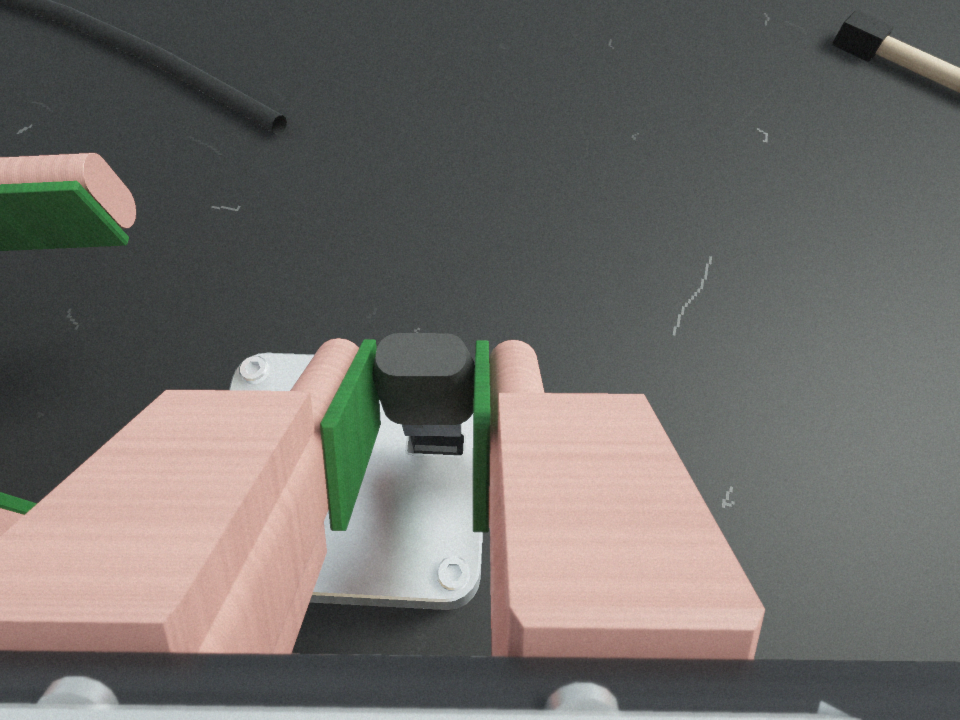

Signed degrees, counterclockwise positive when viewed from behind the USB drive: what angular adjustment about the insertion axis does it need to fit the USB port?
-2
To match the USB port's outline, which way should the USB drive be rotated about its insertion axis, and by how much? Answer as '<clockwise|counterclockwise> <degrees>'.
clockwise 2
